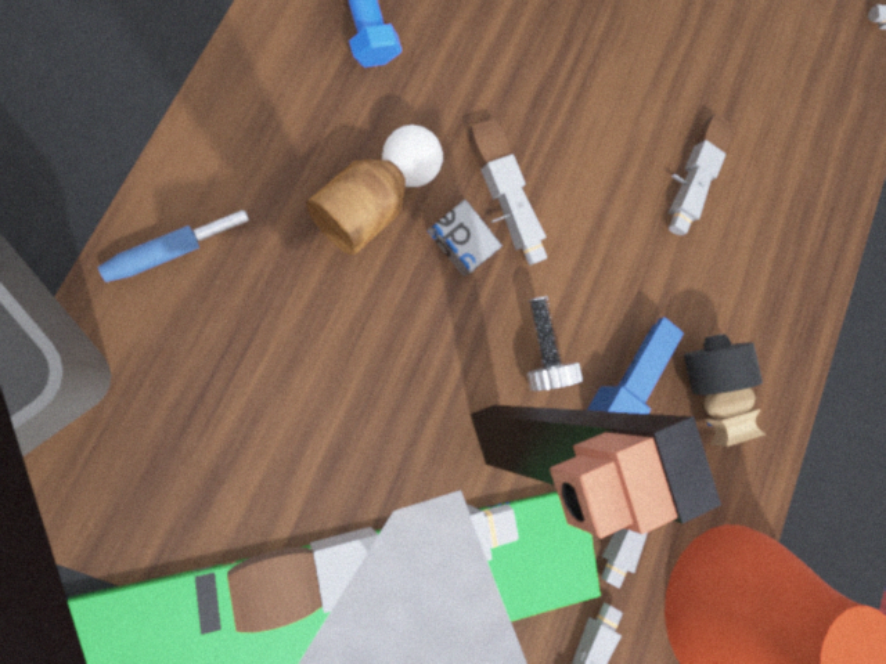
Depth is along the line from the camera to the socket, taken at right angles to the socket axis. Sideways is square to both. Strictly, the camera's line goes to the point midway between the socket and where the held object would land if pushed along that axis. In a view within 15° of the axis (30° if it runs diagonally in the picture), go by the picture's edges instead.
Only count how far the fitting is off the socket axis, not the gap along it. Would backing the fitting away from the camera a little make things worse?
Yes

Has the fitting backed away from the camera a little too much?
Yes

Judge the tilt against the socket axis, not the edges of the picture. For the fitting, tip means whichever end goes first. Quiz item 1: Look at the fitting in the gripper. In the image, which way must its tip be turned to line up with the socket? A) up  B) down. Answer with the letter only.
A

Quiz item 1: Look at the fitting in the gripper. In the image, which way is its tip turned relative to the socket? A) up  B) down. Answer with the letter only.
B

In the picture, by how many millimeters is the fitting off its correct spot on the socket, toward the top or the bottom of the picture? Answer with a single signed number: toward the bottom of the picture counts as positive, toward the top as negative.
-1.3 mm
